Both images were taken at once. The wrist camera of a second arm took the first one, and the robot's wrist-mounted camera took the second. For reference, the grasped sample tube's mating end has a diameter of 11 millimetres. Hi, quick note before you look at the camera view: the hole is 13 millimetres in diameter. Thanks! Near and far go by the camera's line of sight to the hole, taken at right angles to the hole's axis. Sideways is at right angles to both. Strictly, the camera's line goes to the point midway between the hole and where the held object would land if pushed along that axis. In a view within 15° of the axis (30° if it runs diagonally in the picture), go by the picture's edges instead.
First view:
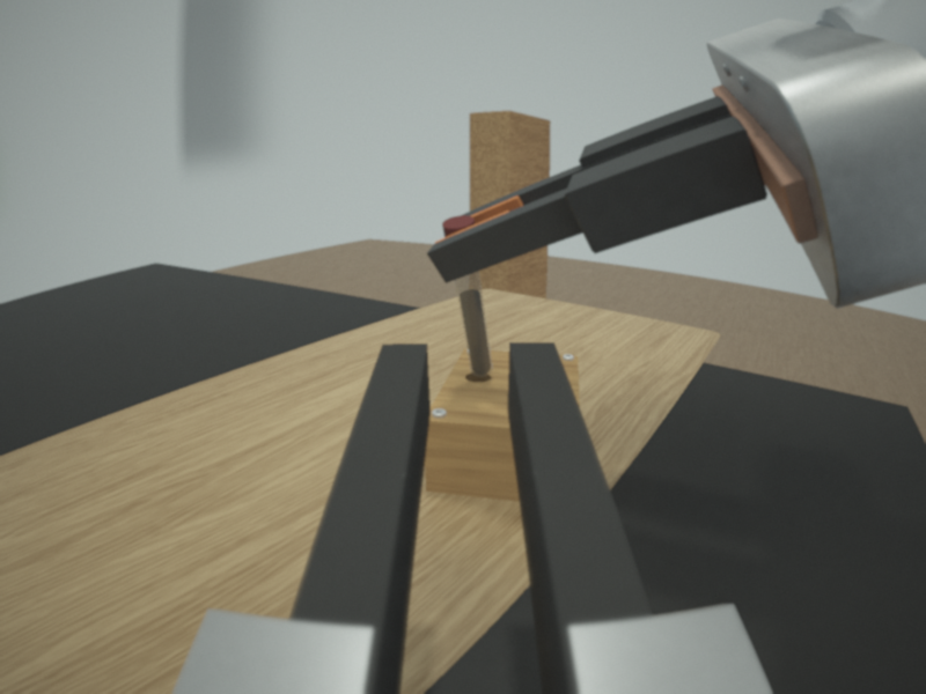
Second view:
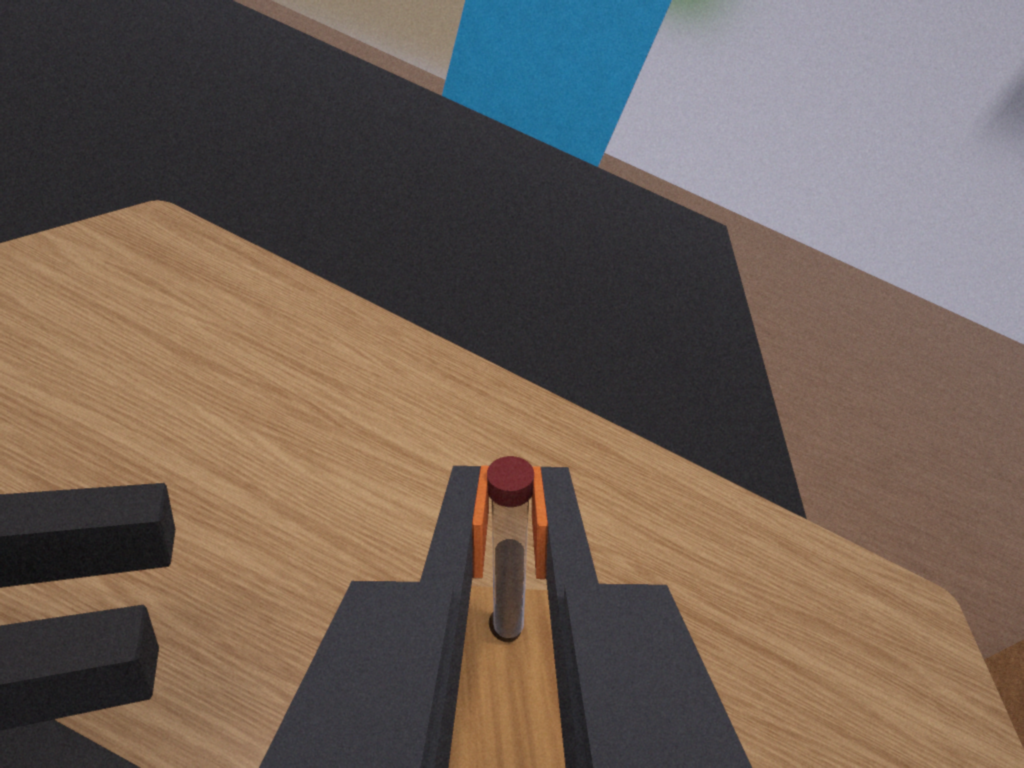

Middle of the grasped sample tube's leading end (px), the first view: (481, 370)
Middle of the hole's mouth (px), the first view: (478, 377)
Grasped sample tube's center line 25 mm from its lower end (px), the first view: (475, 329)
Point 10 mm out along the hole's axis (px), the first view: (478, 358)
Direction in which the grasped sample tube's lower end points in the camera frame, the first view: [0.14, 0.79, 0.60]
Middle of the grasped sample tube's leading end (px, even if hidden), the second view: (508, 624)
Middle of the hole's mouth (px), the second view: (505, 624)
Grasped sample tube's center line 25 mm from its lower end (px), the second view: (509, 585)
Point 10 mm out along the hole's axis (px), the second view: (514, 611)
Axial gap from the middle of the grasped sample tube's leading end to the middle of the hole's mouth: 3.9 mm
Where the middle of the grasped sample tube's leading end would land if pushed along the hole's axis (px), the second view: (505, 629)
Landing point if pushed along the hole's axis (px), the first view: (481, 377)

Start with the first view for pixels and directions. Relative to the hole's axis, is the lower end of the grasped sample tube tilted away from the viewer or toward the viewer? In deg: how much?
Away, 17.7°

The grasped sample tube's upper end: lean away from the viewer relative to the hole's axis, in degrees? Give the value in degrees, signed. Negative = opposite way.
-17.7

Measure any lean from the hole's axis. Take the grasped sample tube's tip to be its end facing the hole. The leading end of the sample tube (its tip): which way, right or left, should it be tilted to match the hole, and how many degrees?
Left, 7.5°

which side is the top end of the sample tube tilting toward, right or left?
left

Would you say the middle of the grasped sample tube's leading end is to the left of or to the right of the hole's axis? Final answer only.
Right

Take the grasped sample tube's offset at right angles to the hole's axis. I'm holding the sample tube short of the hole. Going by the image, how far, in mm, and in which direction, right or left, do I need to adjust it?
1.8 mm, left
